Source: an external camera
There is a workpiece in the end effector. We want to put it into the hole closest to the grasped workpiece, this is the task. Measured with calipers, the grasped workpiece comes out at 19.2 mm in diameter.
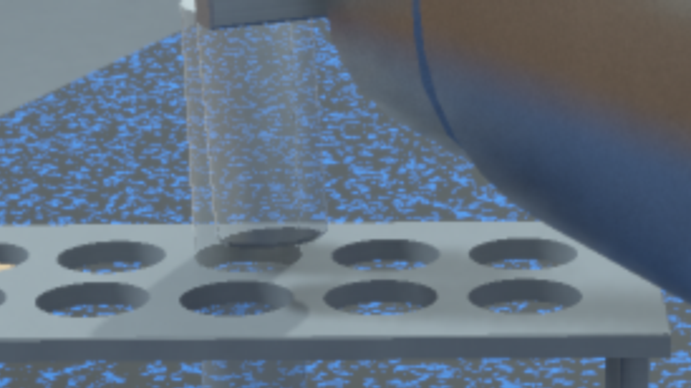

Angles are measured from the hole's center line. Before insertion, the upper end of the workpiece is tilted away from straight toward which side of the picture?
Left

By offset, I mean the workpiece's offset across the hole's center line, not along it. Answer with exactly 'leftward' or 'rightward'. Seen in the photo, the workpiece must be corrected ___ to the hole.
leftward

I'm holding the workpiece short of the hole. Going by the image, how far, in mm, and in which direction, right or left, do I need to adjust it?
7 mm, left

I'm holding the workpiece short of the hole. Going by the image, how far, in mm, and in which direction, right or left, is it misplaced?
7 mm, right

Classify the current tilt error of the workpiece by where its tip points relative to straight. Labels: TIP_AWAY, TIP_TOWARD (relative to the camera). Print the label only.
TIP_TOWARD
